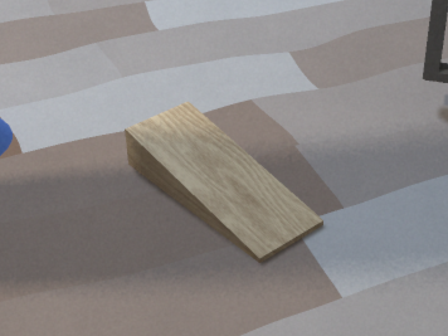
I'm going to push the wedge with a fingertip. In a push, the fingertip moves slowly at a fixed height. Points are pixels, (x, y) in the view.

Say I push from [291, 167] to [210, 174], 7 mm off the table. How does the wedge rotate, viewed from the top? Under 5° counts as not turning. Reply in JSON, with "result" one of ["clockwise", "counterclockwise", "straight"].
{"result": "clockwise"}
